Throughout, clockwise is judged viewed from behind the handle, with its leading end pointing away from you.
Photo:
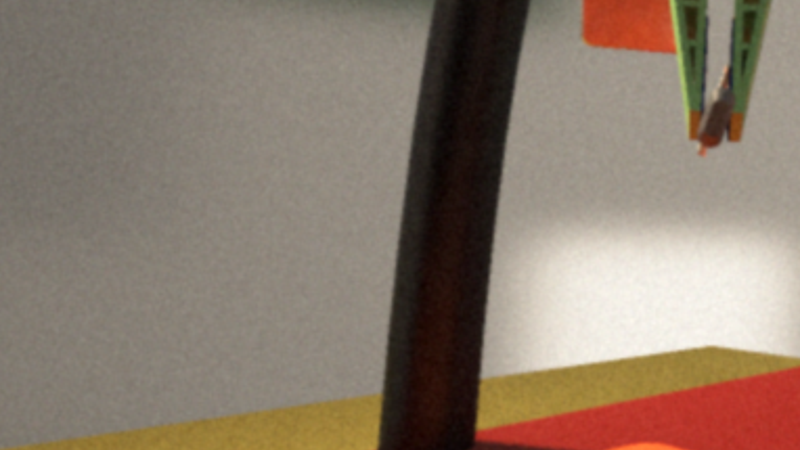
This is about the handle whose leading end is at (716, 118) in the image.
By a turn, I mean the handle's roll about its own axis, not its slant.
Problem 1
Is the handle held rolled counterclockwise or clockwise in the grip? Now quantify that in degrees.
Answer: Counterclockwise, 16 deg
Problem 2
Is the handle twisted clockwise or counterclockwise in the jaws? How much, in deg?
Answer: Counterclockwise, 16 deg
